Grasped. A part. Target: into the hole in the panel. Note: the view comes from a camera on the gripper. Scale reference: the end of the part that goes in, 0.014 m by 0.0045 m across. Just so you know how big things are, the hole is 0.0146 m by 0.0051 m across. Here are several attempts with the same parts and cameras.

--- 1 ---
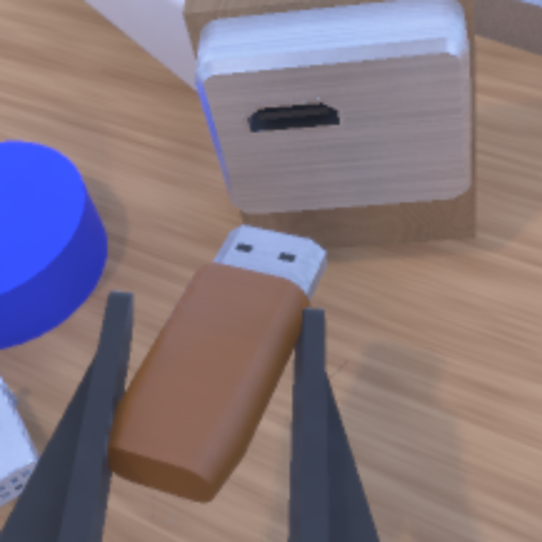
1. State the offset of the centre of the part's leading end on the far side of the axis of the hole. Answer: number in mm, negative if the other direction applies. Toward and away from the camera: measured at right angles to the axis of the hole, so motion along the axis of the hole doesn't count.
-4.2
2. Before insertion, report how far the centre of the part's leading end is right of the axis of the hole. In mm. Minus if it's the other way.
-1.4
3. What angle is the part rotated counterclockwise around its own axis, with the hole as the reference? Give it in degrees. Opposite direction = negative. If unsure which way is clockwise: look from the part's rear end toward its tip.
-3.2
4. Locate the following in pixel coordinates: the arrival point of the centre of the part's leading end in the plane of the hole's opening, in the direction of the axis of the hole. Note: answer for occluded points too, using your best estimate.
(285, 97)

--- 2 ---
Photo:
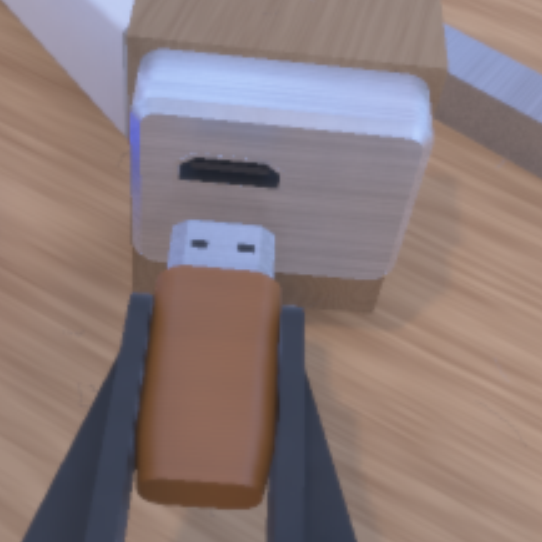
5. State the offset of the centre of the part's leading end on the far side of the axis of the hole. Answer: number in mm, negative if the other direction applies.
0.0
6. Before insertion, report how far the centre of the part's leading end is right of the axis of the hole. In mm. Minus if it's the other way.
0.0
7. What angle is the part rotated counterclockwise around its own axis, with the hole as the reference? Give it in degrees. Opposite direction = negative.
0.0
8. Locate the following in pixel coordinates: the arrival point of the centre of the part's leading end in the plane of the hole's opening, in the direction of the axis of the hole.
(229, 172)

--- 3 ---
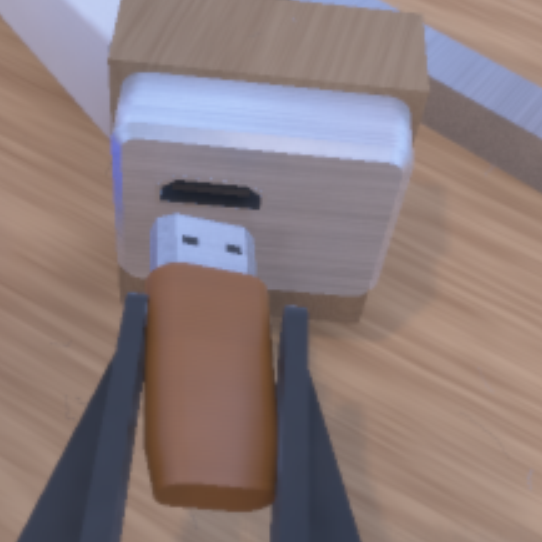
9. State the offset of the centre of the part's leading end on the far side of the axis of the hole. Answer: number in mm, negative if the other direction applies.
-3.5
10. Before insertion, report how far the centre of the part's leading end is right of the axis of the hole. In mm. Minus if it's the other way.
-0.3
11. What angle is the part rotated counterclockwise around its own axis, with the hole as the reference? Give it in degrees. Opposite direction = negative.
-18.5
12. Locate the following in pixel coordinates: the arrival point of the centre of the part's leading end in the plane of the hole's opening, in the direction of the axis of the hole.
(210, 178)

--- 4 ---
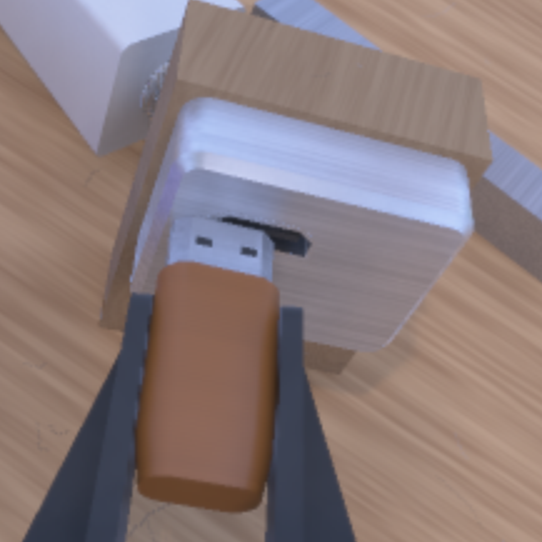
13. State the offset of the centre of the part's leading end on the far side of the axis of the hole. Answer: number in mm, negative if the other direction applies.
-0.3
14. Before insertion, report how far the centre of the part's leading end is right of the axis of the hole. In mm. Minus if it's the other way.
-4.9
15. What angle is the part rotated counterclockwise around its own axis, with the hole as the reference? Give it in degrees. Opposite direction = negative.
-0.6
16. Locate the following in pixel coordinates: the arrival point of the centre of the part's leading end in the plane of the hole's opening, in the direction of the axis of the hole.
(224, 230)

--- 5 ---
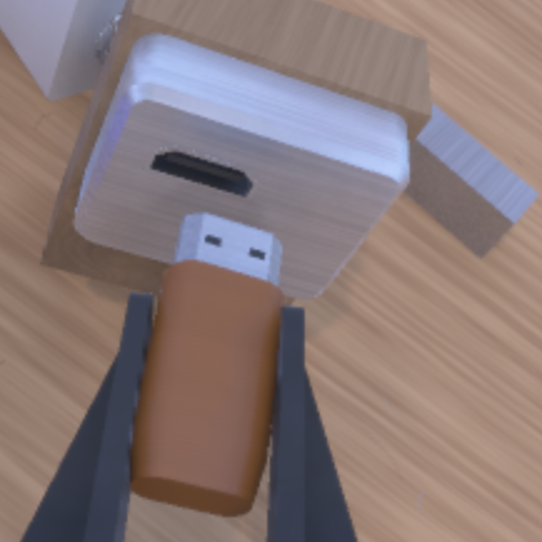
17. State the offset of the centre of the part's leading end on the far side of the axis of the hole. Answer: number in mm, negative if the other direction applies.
+0.8
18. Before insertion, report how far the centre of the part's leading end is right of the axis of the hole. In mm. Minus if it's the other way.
+5.0
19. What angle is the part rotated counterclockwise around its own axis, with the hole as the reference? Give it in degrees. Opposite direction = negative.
+1.0
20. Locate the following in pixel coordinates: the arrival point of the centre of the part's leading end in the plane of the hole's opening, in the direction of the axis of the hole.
(238, 179)

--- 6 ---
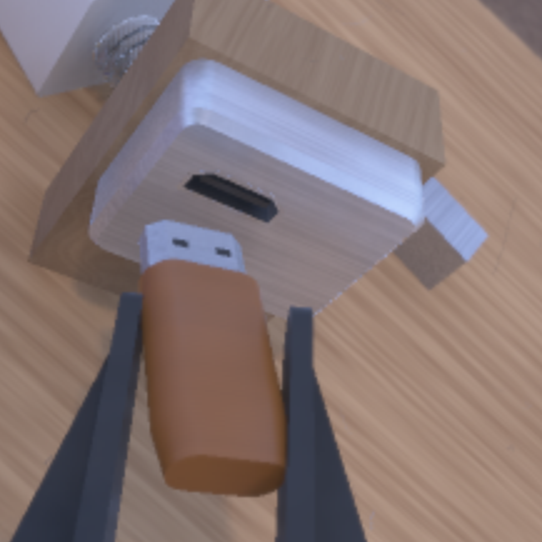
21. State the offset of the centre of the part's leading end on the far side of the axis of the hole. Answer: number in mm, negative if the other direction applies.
-2.6
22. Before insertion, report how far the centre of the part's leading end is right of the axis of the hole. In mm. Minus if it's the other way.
-5.3
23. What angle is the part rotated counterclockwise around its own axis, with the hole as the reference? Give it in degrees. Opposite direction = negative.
+6.3
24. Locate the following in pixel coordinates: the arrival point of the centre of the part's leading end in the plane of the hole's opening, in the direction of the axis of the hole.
(199, 180)

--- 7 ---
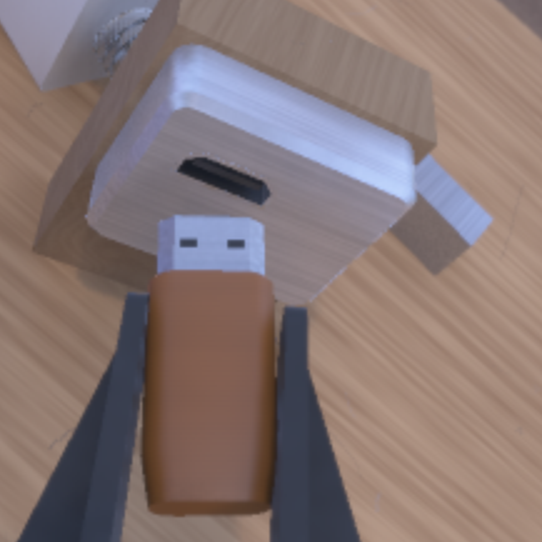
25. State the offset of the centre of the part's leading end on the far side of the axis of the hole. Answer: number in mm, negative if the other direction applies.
-6.3
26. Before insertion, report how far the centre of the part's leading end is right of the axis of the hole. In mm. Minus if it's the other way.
-1.6
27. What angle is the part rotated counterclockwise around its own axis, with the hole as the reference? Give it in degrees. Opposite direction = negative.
+24.3
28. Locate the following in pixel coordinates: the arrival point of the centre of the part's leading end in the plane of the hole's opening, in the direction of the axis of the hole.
(219, 148)

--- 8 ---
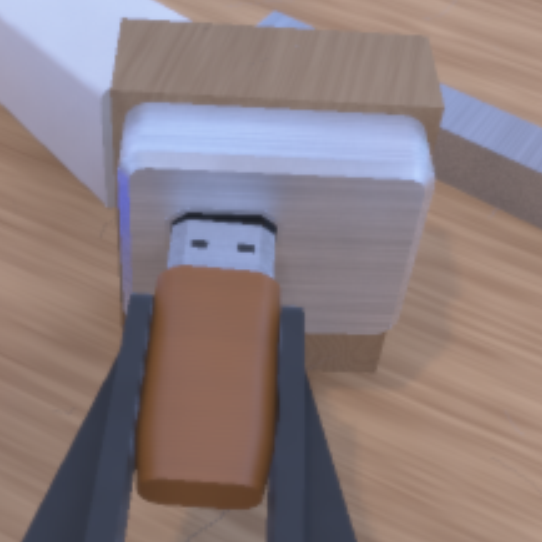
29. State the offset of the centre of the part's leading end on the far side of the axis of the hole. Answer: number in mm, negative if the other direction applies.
0.0
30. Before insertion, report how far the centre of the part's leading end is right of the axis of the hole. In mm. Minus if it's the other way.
0.0
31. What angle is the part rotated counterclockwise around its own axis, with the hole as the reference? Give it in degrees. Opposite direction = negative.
-1.0
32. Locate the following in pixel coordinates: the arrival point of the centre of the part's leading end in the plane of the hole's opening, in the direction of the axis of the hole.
(224, 226)
